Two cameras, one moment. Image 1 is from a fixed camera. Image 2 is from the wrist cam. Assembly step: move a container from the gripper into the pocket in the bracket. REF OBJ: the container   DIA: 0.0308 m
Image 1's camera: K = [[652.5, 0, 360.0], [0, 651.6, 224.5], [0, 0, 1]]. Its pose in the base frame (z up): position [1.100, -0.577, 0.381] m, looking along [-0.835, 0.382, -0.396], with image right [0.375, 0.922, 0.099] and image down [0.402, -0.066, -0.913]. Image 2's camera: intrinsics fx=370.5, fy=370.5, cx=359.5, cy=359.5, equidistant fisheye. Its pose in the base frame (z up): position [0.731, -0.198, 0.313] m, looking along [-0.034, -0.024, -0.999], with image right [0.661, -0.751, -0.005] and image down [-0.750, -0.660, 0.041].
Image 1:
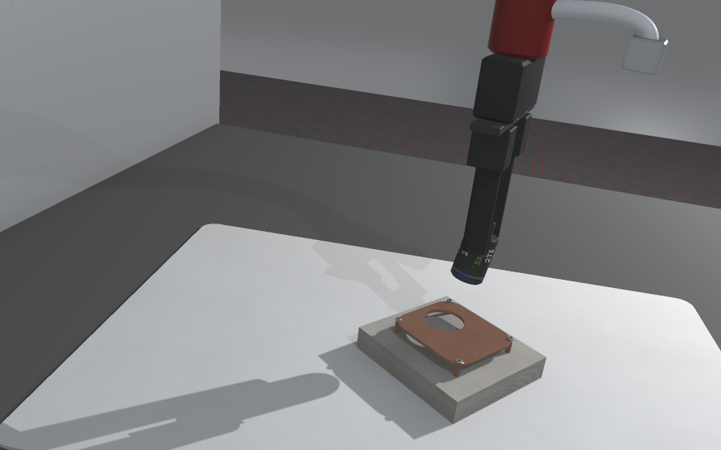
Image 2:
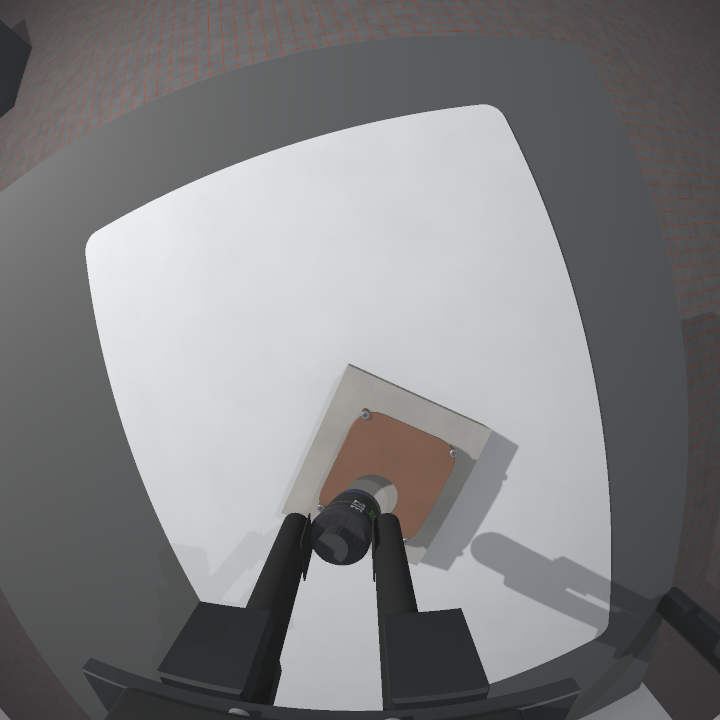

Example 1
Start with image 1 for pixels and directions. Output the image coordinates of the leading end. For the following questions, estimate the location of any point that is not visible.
(465, 278)
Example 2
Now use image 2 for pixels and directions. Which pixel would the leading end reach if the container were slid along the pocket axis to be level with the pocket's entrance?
(357, 486)
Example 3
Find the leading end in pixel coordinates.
(356, 512)
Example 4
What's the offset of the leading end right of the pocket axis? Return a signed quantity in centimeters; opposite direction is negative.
-1.01
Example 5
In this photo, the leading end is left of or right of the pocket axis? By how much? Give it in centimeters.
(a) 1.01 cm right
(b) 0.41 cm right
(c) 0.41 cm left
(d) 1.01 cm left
d
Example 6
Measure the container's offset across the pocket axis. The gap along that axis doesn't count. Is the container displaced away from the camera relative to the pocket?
No
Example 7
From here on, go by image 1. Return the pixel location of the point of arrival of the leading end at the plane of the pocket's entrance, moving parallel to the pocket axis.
(458, 318)
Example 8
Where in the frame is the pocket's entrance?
(444, 319)
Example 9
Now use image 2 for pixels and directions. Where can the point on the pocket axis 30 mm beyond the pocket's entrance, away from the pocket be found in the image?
(372, 517)
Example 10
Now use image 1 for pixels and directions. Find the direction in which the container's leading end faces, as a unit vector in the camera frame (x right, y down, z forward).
[-0.30, 0.91, 0.29]
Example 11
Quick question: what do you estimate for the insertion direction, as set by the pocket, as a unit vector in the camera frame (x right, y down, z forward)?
[-0.10, 0.91, 0.40]
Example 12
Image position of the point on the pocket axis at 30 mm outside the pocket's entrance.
(449, 292)
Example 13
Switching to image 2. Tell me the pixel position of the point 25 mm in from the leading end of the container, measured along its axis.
(347, 525)
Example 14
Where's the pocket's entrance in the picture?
(371, 499)
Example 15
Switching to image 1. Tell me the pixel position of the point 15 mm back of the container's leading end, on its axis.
(471, 263)
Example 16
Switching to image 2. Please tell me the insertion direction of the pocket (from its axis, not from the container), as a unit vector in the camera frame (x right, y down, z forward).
[0.00, -0.04, 1.00]
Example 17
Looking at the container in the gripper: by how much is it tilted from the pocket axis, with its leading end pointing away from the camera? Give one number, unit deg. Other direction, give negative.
9
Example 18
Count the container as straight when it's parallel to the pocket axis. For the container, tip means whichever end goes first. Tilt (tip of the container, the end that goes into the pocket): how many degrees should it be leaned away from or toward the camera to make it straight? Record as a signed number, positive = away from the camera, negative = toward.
-9°
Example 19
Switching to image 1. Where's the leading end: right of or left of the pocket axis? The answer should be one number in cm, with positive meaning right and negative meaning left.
1.25
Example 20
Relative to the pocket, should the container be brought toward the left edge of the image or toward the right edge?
It should be brought toward the left edge.
